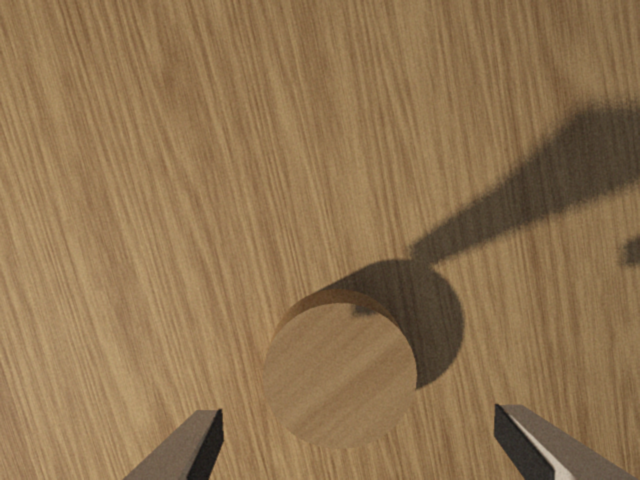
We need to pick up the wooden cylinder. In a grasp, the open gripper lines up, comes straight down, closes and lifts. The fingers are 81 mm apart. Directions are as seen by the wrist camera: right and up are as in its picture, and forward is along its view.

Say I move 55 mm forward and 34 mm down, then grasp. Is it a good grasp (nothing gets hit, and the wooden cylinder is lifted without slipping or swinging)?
No.

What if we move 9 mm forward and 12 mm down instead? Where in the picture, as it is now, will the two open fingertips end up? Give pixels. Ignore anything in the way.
(230, 449) and (481, 444)

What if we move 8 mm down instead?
(223, 449) and (493, 445)

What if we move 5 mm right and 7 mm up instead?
(241, 399) and (512, 394)

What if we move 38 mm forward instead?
(248, 377) and (449, 373)

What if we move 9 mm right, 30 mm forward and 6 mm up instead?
(268, 369) and (481, 365)
